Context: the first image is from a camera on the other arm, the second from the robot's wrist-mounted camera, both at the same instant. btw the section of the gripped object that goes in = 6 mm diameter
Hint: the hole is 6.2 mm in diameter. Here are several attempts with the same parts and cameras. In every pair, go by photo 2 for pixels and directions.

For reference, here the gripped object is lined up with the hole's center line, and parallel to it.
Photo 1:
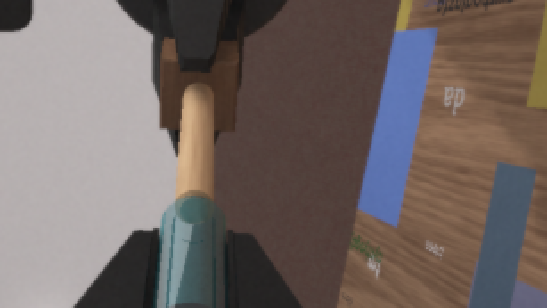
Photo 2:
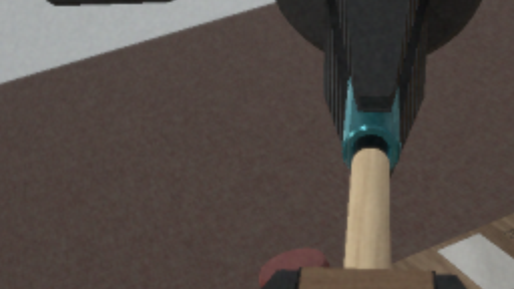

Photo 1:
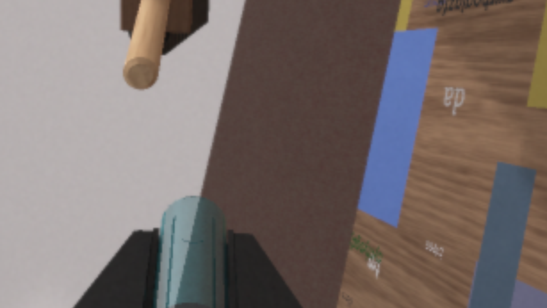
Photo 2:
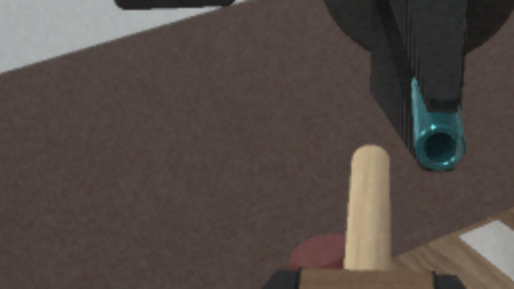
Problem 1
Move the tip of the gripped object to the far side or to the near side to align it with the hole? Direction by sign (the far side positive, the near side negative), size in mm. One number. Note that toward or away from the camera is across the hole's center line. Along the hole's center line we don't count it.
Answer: 10.9
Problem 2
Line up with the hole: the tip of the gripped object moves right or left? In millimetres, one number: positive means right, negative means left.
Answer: 12.0
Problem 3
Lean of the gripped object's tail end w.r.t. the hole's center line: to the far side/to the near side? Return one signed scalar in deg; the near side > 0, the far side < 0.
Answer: -0.1
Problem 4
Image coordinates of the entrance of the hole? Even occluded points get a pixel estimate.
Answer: [440, 148]
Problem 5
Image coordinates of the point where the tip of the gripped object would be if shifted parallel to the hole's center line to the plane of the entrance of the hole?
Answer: [373, 97]

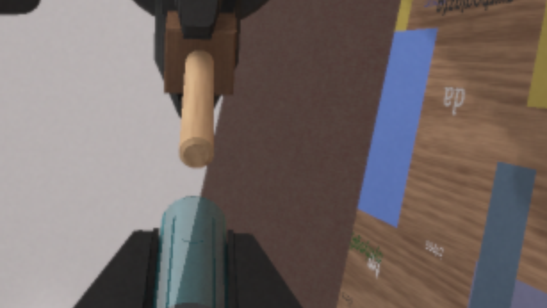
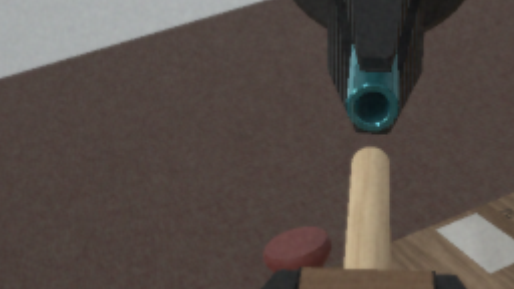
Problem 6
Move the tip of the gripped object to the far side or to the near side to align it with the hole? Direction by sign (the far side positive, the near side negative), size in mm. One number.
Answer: 0.0
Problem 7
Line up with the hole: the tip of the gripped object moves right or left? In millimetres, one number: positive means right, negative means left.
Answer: 0.0
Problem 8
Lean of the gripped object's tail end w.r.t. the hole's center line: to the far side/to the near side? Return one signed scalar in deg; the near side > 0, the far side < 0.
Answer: 0.0
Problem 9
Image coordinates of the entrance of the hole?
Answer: [372, 108]
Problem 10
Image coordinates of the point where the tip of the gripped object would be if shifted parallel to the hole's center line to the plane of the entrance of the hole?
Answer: [372, 108]
